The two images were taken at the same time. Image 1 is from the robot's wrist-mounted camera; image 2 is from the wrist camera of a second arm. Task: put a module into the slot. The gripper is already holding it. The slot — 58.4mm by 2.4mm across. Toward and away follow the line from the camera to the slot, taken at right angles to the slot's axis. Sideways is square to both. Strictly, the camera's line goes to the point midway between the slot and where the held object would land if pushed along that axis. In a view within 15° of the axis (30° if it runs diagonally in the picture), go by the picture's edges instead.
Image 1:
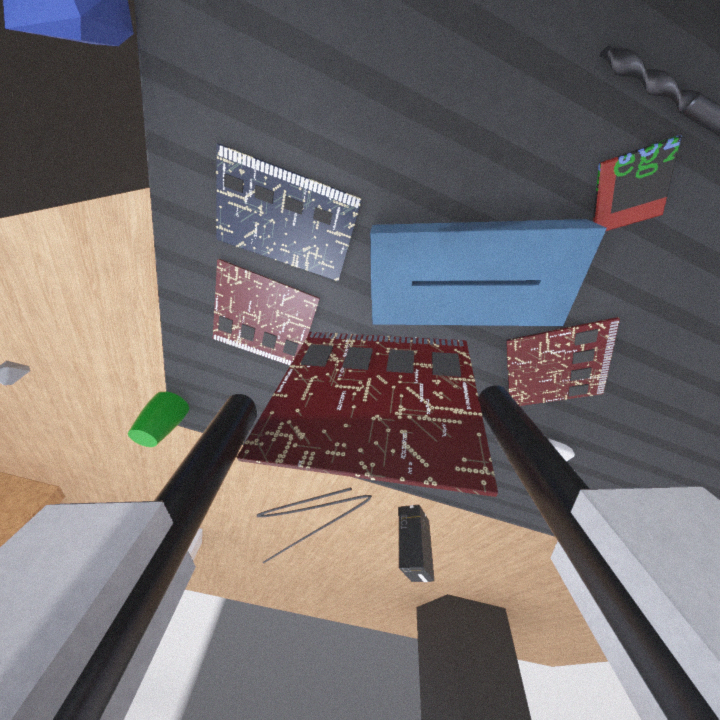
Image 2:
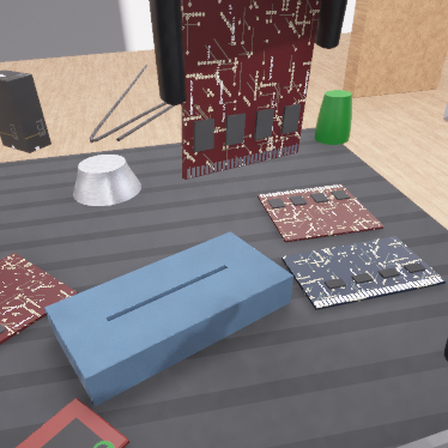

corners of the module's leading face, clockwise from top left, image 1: (312, 331), (463, 339), (463, 343), (312, 335)
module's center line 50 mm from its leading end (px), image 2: (255, 18)
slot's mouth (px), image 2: (170, 291)

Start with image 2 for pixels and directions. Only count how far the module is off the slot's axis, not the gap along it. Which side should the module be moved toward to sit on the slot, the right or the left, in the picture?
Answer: left
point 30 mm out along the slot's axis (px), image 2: (162, 230)
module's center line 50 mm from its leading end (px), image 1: (362, 452)
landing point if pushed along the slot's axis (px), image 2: (243, 255)
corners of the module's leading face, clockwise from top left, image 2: (184, 178), (293, 152), (296, 153), (186, 179)
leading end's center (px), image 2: (244, 164)

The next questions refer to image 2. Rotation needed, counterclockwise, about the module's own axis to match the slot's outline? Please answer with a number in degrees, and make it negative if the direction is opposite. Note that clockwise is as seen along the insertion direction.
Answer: 0

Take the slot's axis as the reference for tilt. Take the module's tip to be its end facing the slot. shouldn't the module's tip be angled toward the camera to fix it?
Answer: no
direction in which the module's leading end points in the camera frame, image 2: [-0.02, 0.80, 0.60]
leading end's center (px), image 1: (384, 337)
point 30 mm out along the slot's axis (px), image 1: (491, 314)
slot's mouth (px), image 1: (474, 283)
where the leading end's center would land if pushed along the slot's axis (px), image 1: (387, 288)
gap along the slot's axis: 44.1 mm

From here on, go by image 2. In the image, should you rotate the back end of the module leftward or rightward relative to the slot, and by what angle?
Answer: Leftward, 4°

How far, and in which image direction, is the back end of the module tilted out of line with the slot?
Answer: 4° to the right

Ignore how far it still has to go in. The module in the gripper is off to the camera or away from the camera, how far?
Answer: Away from the camera, 23.8 mm.
